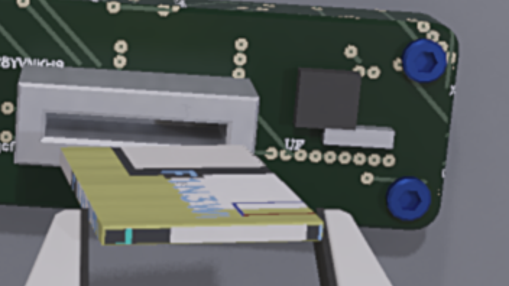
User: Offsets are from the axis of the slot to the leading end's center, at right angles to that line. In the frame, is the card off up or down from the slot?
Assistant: up
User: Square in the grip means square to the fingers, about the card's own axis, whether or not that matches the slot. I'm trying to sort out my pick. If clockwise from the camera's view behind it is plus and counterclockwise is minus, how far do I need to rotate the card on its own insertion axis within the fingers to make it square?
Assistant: -2°
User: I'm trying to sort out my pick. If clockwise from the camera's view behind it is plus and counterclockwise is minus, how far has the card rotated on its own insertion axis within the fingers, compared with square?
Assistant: 2°
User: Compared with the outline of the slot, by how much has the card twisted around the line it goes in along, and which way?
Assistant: Anticlockwise, 2°.
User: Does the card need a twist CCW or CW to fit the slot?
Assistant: It needs a 2° twist CW.
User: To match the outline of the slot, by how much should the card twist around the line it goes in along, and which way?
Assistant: Clockwise, 2°.
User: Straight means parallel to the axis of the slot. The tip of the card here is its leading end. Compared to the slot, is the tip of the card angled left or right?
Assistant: Left.
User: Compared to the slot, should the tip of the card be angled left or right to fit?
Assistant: Right.
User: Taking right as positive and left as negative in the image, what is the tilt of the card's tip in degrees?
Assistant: -10°
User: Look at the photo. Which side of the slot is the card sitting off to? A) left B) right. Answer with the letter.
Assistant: B
